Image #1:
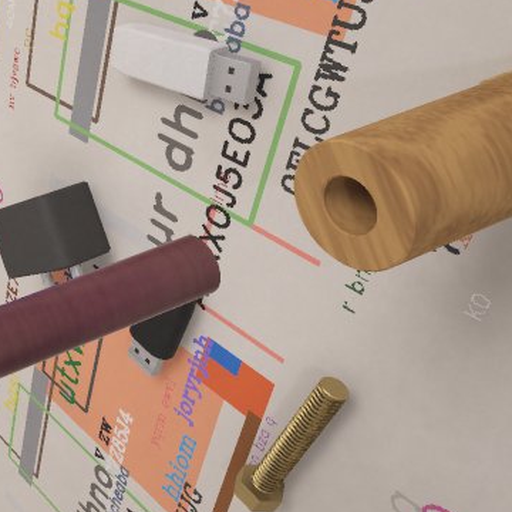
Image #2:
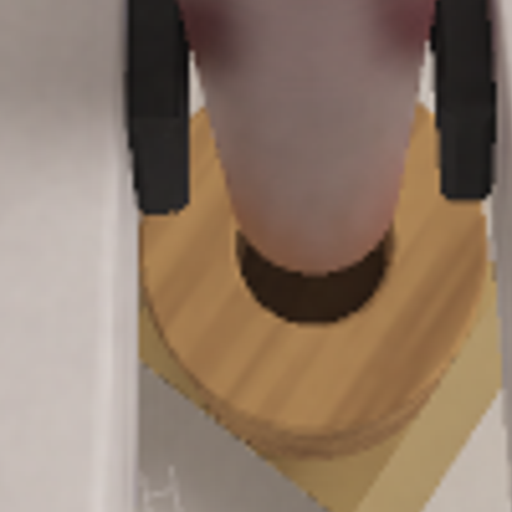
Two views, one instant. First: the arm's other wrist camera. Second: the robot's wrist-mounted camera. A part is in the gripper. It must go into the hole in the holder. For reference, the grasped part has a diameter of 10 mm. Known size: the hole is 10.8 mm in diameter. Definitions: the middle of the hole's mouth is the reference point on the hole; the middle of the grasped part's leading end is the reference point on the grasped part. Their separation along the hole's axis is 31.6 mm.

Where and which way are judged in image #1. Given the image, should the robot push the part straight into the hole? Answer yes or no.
Yes. It's lined up and straight, so push it straight in.
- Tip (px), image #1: [198, 264]
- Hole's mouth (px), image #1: [347, 206]
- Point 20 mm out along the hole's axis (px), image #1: [255, 242]
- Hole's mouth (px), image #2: [313, 242]
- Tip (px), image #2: [314, 183]
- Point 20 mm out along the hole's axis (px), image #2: [311, 207]
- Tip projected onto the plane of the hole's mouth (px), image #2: [316, 241]
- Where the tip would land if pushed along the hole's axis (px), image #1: [348, 205]
